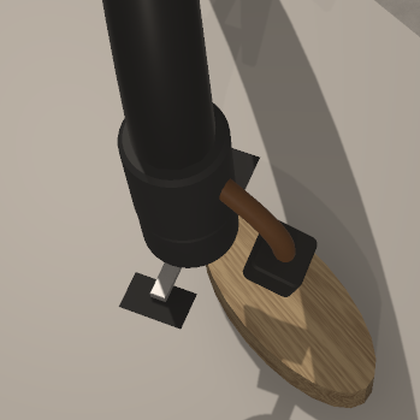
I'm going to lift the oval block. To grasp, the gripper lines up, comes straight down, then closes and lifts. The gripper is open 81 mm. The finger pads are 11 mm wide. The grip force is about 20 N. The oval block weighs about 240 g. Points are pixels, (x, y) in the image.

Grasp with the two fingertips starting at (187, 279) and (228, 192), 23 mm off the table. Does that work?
No.
